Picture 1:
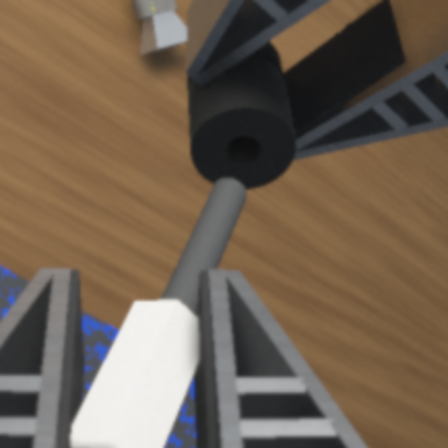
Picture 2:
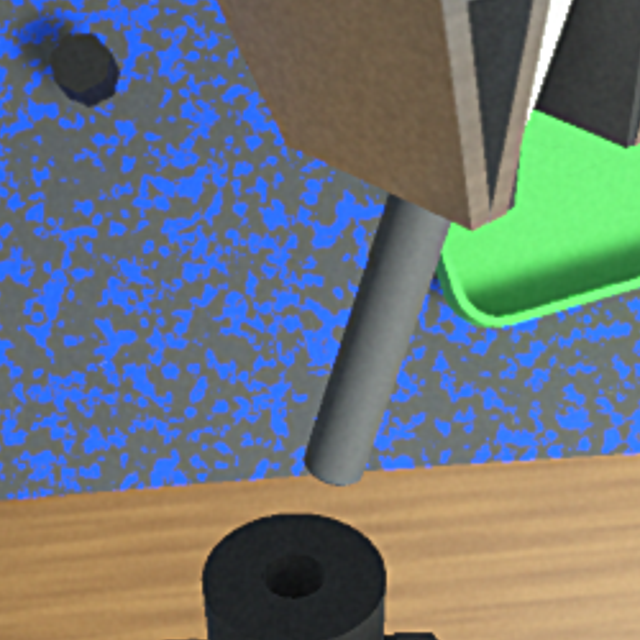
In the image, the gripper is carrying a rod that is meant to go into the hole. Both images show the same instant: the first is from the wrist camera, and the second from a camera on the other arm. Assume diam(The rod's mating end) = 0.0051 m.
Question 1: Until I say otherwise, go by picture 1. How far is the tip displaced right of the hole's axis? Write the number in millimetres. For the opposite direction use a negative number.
-2
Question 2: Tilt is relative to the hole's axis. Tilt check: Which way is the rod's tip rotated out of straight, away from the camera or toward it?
The tip is rotated 8° away from the camera.
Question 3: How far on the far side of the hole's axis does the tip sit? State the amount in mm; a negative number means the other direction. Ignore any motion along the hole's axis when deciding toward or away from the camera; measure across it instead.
-2
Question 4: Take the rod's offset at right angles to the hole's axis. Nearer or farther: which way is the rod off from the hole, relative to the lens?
Nearer
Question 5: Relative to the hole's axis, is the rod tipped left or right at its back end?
Left
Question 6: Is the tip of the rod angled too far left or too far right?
Too far right
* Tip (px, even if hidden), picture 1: (230, 190)
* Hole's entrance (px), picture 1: (243, 150)
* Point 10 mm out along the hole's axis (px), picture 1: (248, 193)
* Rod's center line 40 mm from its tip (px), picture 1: (142, 388)
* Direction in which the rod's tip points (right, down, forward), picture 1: [0.34, -0.60, 0.73]
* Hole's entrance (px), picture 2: (294, 575)
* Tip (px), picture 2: (331, 472)
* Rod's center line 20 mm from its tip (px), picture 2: (404, 253)
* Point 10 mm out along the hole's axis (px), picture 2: (291, 491)
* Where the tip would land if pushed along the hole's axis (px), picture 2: (331, 570)
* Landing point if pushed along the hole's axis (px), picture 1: (226, 140)
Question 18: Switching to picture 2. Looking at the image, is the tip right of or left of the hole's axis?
Right
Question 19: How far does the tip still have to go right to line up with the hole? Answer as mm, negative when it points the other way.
-3
